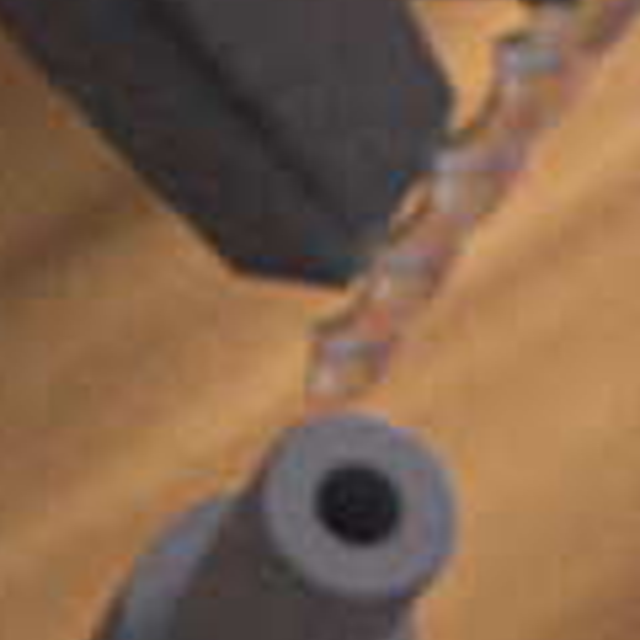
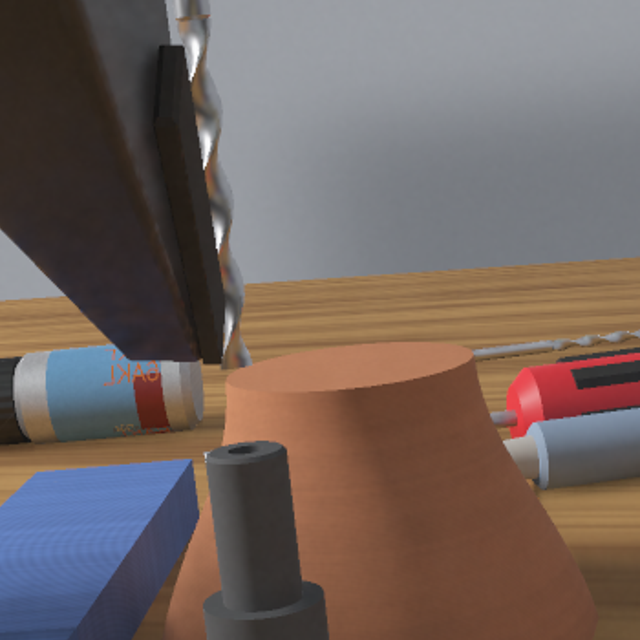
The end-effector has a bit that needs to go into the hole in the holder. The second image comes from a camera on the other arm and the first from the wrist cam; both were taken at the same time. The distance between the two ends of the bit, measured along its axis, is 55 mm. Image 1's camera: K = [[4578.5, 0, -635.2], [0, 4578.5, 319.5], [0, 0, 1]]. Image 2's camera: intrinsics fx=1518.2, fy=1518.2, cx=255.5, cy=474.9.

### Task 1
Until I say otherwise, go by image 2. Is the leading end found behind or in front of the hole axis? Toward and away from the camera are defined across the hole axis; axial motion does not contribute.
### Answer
in front
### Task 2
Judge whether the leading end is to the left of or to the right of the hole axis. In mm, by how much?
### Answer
right, 0.1 mm
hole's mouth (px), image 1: [358, 505]
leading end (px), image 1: [324, 378]
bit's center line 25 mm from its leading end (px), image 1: [524, 85]
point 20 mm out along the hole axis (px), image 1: [505, 304]
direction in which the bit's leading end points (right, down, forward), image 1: [-0.05, 0.37, 0.93]
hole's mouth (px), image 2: [245, 449]
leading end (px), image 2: [236, 367]
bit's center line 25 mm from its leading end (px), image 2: [201, 81]
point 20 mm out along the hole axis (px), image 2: [219, 235]
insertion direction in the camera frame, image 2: [0.12, 0.96, 0.24]
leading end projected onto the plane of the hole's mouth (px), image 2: [247, 458]
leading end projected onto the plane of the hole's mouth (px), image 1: [271, 460]
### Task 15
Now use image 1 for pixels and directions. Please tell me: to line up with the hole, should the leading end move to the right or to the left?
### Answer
right
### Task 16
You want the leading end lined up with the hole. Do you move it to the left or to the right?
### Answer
right
